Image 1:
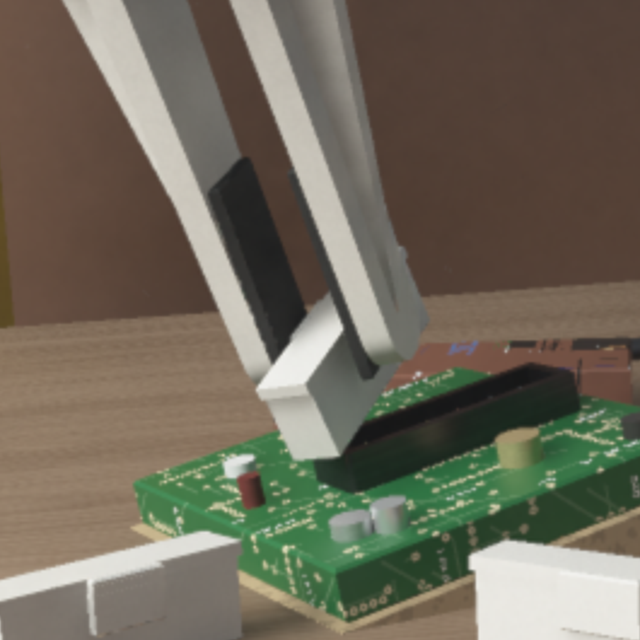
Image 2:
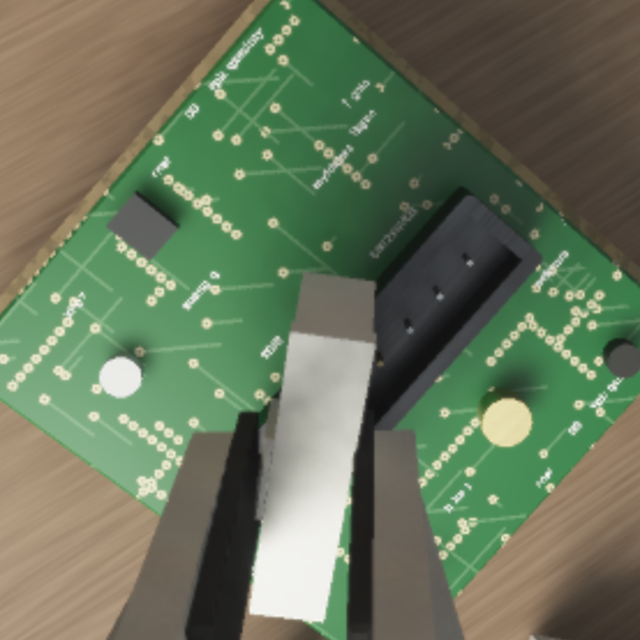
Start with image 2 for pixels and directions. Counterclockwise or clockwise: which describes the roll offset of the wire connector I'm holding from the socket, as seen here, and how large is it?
Counterclockwise, 33°.
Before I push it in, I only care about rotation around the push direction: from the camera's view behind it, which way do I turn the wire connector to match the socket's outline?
Clockwise
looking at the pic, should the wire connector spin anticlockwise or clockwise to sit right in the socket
clockwise
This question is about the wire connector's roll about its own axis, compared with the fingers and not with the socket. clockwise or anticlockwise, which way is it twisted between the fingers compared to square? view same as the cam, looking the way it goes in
clockwise
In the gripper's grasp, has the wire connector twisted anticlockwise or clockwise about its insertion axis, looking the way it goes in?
Clockwise
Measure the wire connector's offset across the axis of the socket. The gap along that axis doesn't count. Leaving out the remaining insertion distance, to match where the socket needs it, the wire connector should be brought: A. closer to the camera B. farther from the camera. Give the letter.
A
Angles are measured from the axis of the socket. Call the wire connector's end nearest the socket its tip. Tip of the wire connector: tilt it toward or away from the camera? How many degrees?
Away, 14°
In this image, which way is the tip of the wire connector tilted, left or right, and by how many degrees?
Right, 8 degrees
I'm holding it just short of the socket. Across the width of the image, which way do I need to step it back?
To the right.
